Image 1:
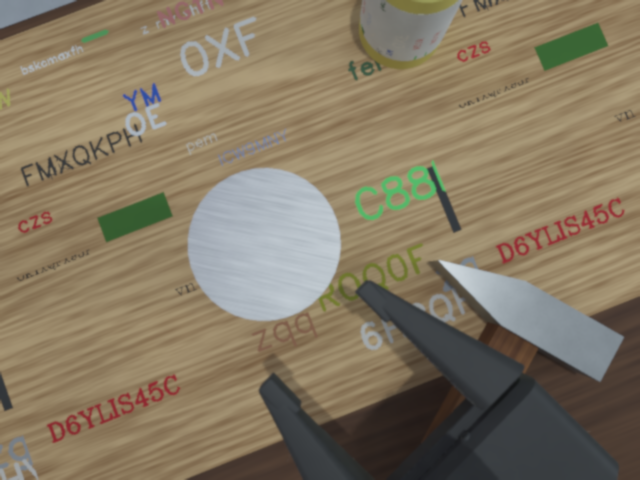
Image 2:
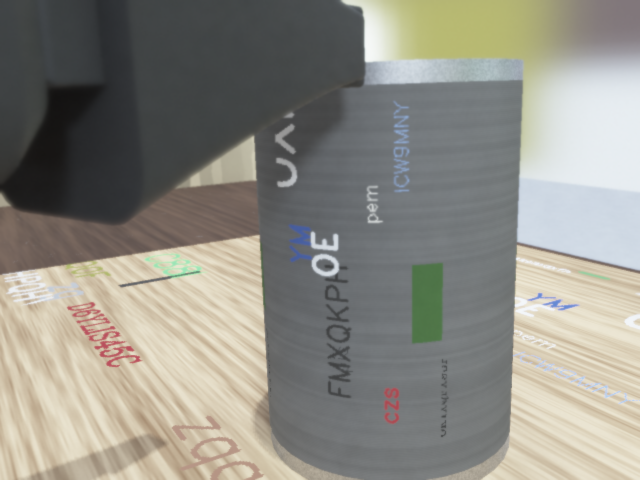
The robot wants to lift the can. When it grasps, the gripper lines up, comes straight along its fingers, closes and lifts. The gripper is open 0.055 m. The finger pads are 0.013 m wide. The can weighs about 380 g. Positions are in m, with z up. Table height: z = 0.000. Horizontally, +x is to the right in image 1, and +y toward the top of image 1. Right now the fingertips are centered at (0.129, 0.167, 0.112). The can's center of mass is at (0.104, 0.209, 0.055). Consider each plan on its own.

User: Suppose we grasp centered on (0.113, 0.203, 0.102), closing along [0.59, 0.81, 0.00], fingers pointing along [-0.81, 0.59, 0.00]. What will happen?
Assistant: A finger hits the can on the way in.

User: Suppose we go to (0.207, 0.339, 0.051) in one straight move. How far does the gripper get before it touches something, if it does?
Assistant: About 0.034 m

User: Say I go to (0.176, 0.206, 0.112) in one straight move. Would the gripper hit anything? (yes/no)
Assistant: no
